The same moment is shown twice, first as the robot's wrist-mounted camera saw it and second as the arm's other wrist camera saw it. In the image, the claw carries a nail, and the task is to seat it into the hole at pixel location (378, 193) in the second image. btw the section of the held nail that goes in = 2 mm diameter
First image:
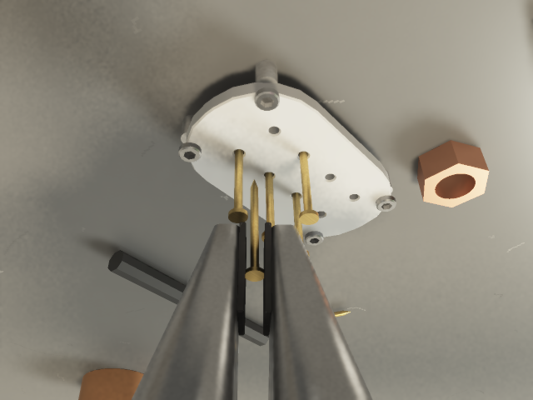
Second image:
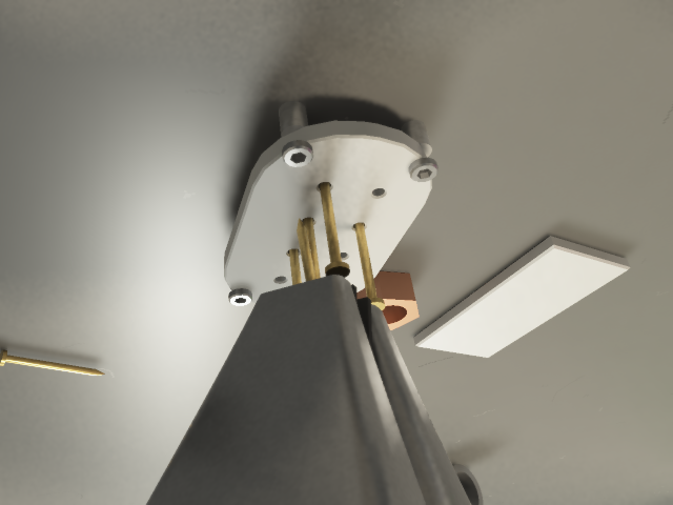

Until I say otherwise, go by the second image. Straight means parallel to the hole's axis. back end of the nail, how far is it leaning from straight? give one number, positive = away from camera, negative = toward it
-2°
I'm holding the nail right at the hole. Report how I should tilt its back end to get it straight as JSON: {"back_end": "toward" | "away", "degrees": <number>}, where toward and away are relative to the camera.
{"back_end": "away", "degrees": 2}
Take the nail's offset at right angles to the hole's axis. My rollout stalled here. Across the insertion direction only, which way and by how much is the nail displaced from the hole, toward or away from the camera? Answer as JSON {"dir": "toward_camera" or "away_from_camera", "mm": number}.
{"dir": "away_from_camera", "mm": 2.0}
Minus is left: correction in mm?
15.9 mm
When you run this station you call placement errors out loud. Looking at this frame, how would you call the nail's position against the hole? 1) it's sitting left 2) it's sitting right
1
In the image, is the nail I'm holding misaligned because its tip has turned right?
No
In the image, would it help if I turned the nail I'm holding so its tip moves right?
Yes
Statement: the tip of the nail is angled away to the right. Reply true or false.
false
